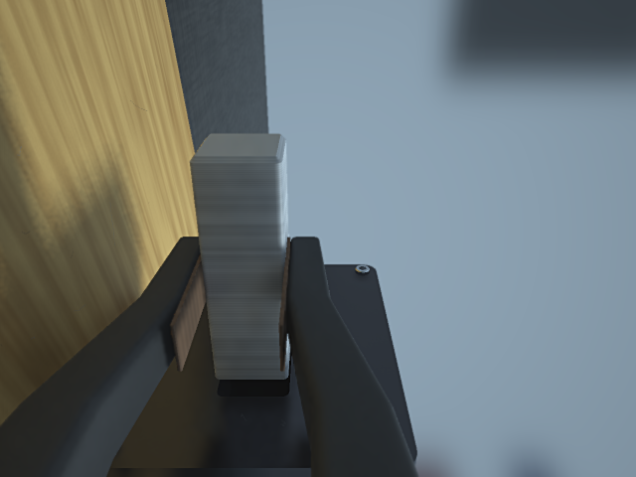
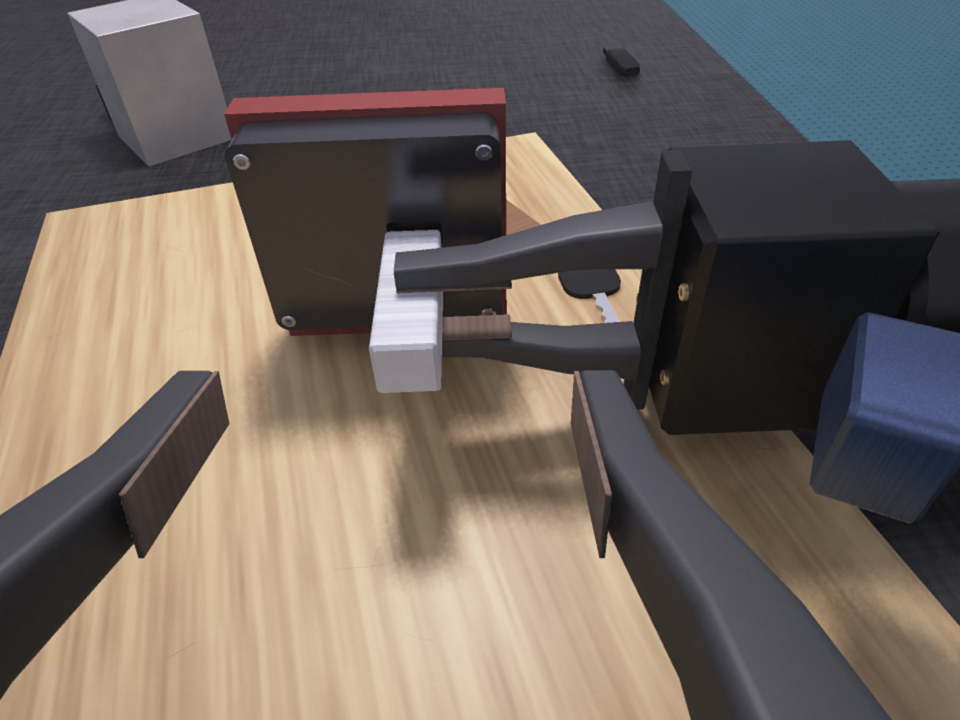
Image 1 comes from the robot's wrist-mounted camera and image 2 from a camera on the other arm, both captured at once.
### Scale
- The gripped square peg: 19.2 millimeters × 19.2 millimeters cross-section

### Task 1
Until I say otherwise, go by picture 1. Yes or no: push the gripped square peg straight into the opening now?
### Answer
Yes. It's lined up and straight, so guide it straight in.
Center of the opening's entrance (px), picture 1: (256, 370)
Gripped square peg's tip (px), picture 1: (255, 357)
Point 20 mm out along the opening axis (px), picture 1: (252, 312)
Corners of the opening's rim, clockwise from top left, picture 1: (227, 347), (291, 347), (289, 396), (215, 396)
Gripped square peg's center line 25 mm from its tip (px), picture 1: (250, 282)
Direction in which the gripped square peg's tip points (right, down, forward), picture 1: [0.00, 0.89, 0.45]
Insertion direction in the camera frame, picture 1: [0.00, 0.89, 0.45]
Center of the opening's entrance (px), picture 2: (415, 245)
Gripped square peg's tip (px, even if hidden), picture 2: (415, 252)
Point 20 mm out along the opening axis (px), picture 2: (413, 277)
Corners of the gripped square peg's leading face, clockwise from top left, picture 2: (388, 232), (437, 231), (440, 270), (394, 272)
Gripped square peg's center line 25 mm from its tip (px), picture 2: (411, 295)
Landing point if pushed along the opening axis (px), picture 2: (415, 245)
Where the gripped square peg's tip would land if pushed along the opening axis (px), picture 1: (256, 370)
